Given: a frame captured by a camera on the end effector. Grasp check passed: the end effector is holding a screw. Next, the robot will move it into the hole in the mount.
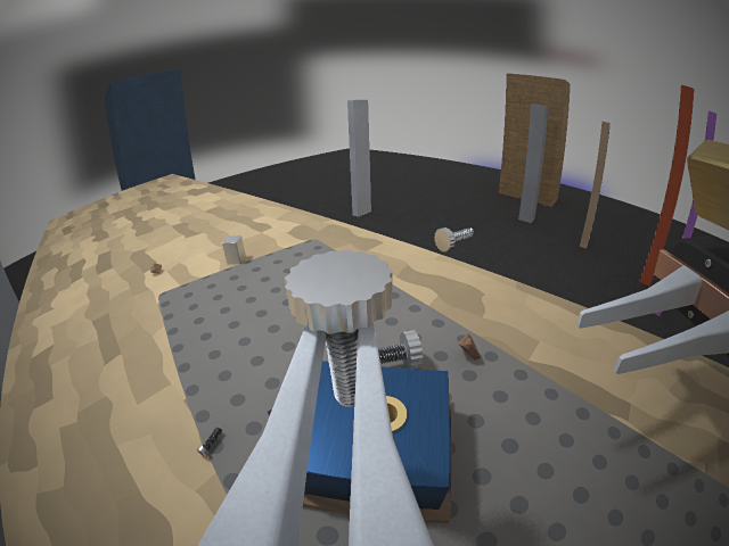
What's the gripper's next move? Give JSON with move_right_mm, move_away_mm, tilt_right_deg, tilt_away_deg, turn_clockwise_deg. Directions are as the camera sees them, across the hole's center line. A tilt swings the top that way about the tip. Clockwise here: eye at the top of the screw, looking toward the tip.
{"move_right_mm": 13.5, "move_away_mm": 21.5, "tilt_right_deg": 1, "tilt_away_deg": 0, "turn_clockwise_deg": 0}
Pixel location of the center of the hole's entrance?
(384, 413)
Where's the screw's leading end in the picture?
(351, 394)
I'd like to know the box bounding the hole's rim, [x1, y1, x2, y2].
[370, 402, 397, 424]
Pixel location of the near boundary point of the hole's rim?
(384, 424)
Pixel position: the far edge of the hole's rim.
(383, 402)
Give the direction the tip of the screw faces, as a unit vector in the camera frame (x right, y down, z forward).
[0.04, 0.86, 0.50]
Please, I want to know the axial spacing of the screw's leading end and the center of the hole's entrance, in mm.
43 mm
